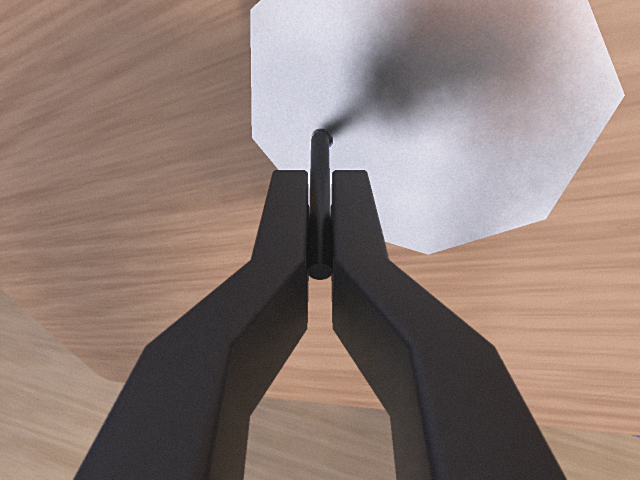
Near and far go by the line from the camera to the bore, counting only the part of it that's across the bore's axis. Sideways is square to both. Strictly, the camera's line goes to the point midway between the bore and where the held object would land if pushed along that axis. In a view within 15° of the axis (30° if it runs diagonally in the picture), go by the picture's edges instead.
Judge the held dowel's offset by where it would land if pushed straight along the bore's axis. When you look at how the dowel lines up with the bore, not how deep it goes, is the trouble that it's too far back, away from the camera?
No

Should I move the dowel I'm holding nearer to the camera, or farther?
I should move it farther.

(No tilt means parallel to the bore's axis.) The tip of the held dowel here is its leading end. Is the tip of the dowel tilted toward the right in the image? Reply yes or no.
no

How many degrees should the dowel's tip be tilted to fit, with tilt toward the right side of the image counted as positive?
17°

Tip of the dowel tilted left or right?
Left
